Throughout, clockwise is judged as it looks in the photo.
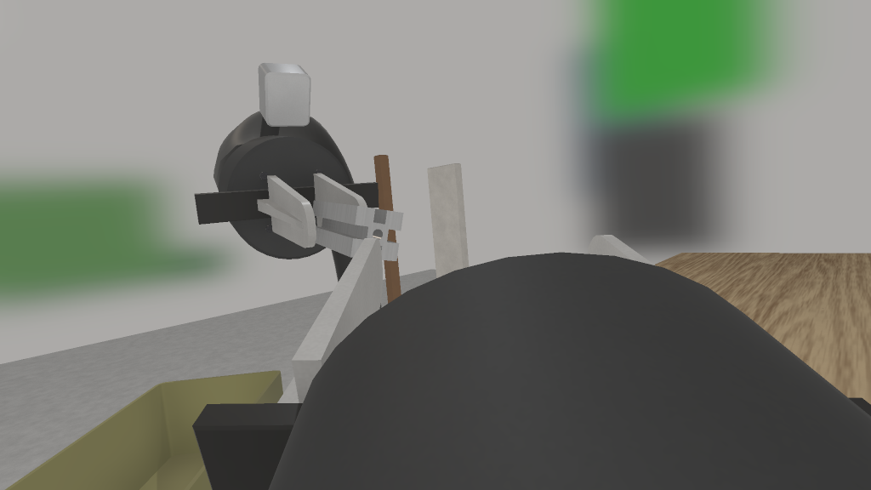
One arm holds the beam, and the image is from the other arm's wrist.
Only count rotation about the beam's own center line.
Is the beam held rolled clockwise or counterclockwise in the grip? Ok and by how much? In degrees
13° clockwise
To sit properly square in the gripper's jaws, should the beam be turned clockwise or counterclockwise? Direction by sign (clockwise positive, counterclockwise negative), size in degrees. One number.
-13
